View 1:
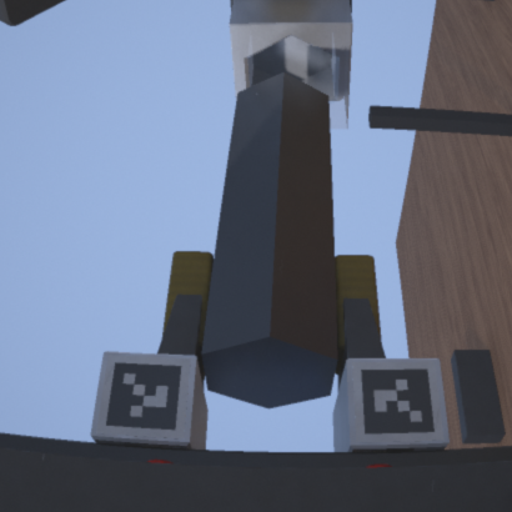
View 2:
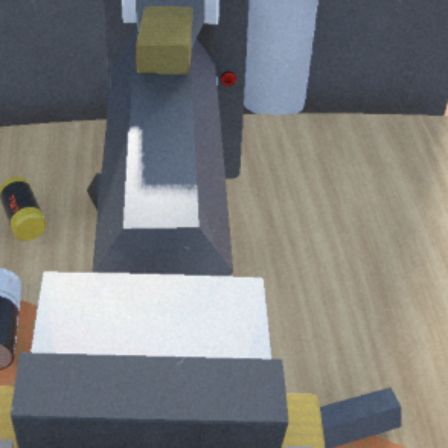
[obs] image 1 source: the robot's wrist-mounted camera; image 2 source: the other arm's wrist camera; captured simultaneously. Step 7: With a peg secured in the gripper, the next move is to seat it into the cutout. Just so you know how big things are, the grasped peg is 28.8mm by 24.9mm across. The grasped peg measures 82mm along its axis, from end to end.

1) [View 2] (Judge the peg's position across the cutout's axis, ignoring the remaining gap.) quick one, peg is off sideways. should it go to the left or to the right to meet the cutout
to the left
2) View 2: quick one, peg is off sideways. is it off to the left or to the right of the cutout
to the right
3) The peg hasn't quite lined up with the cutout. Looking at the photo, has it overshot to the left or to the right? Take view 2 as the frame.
It has overshot to the right.
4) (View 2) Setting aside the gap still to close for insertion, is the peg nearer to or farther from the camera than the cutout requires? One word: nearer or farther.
nearer
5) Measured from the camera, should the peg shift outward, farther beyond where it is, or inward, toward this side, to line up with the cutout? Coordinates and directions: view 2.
Outward
